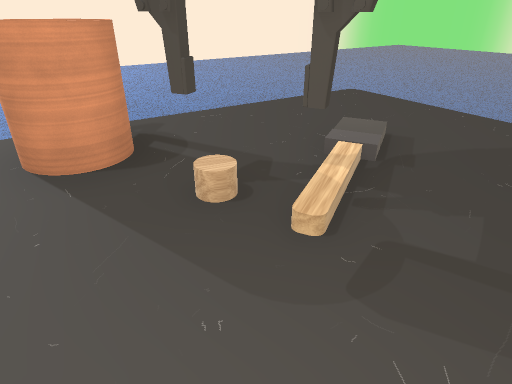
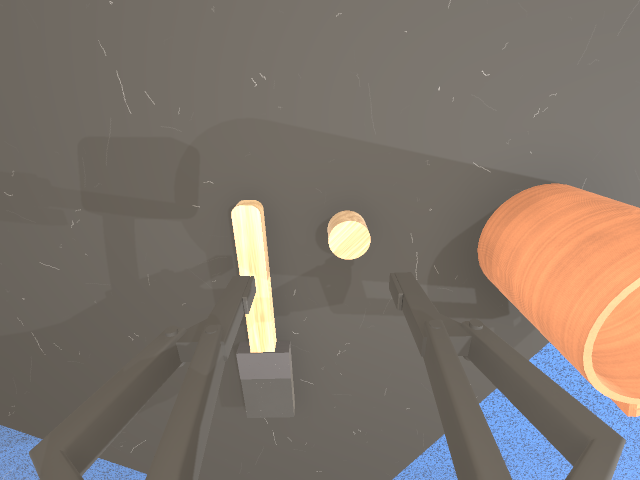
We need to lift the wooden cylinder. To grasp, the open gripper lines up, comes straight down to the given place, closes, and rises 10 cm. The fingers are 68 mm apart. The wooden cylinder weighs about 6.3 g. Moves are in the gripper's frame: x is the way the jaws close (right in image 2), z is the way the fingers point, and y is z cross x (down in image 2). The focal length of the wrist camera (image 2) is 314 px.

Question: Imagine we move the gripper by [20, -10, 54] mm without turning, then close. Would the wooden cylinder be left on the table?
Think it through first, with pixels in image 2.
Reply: Open fingertips: [299, 227] and [403, 224]
Their height above the table: 4 mm
Way in: clear.
The fingers overlap it by 16 mm from their tips.
Width at the pads: 24 mm
Once gripped, the pads press on it head-on.
Weight: about 6.3 g
Center of mass: [348, 234], 4 mm horizontally from the middle of where it's gripped
The pads can hold that.
Answer: No.

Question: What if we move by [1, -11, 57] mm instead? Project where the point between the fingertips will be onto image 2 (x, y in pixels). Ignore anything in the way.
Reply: [321, 223]

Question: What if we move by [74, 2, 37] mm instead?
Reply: [441, 251]

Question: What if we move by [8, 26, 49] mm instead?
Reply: [334, 278]

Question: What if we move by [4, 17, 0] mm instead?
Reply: [330, 309]

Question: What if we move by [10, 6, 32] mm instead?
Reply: [338, 262]

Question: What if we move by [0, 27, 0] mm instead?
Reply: [323, 324]

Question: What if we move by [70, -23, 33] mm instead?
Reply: [442, 215]
